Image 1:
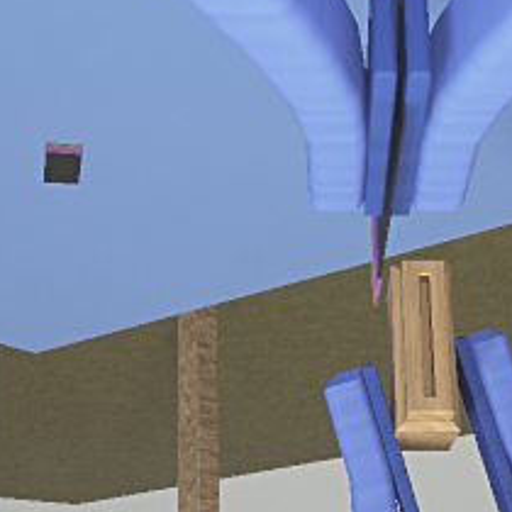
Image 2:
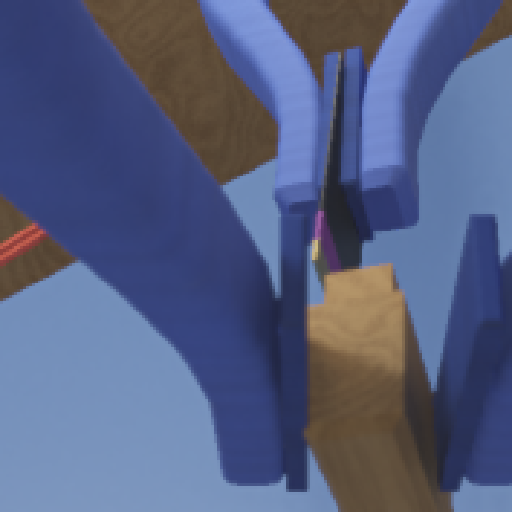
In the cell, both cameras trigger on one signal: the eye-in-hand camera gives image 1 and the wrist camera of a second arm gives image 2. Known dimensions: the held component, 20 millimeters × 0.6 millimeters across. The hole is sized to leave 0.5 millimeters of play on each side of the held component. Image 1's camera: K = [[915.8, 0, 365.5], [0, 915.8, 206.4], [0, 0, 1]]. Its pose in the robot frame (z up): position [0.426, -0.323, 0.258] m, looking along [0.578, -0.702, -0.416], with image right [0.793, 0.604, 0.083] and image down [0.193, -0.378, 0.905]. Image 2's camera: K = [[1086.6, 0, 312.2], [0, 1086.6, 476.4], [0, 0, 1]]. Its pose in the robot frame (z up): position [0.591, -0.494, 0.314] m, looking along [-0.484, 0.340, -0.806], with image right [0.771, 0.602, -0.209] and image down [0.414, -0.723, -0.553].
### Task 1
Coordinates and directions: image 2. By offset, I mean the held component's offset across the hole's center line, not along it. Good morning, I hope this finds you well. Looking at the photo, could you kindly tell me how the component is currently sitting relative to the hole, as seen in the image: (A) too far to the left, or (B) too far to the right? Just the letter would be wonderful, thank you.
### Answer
A
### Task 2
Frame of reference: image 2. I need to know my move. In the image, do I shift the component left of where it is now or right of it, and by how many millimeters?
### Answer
Right of it, 6.8 mm
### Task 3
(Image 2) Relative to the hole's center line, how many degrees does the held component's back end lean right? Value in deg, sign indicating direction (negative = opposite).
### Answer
2
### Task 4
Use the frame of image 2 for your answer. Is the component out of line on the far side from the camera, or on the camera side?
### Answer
On the far side from the camera, 11.1 mm.
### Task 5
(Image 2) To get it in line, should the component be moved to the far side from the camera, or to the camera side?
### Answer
To the camera side, 11.1 mm.
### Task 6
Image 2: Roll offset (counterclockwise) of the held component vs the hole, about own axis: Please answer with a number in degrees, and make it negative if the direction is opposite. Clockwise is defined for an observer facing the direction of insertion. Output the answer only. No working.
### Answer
0
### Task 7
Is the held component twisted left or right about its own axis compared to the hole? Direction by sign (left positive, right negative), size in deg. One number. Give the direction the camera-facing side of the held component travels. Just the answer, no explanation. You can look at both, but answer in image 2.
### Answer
0
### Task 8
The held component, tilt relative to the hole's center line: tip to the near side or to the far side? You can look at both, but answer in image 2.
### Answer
Near side
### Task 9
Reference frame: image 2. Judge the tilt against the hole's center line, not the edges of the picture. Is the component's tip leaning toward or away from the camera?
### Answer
It's leaning toward the camera.
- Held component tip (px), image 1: [373, 247]
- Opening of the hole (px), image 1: [427, 333]
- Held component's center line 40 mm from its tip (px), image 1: [394, 95]
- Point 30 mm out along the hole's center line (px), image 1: [446, 264]
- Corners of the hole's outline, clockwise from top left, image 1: [419, 274], [429, 274], [435, 395], [425, 395]
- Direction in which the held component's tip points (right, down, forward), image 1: [-0.05, 0.48, 0.87]
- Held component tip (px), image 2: [333, 314]
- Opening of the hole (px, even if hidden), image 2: [385, 345]
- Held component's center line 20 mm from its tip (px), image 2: [343, 220]
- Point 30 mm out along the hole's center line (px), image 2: [386, 182]
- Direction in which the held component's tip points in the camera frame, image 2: [-0.09, 0.79, -0.61]
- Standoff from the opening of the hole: 15.6 mm
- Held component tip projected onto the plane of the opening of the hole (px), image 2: [329, 402]
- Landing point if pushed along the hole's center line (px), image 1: [370, 283]
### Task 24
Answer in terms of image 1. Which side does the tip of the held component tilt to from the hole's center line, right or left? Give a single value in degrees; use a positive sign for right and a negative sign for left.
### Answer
-1
